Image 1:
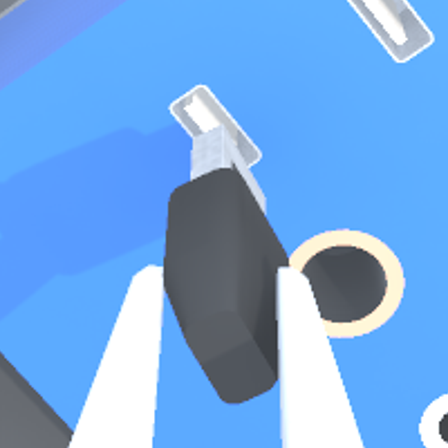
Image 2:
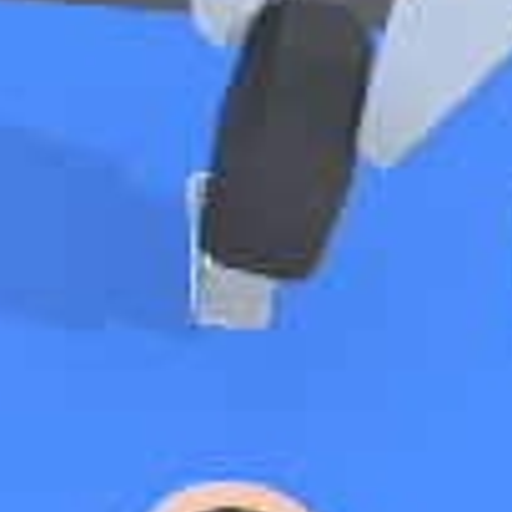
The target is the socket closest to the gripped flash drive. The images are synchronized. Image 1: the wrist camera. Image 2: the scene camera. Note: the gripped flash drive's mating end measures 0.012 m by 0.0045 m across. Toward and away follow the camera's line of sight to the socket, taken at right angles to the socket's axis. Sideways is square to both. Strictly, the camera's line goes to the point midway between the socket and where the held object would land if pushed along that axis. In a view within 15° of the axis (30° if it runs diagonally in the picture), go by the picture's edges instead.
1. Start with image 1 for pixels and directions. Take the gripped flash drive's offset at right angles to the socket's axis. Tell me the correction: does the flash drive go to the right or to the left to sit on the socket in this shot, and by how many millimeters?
To the left, 1.9 millimeters

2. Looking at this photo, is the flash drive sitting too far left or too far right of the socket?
It's sitting too far right.

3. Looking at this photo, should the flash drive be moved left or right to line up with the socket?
It should be moved left.

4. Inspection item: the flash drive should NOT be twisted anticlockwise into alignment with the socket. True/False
False

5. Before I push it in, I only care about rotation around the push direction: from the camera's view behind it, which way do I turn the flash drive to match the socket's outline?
Counterclockwise

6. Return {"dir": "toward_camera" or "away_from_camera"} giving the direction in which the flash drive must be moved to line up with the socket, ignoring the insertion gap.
{"dir": "toward_camera"}

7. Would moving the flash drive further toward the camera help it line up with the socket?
Yes

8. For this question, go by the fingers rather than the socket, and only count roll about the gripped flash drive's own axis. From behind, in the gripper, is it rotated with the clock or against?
against
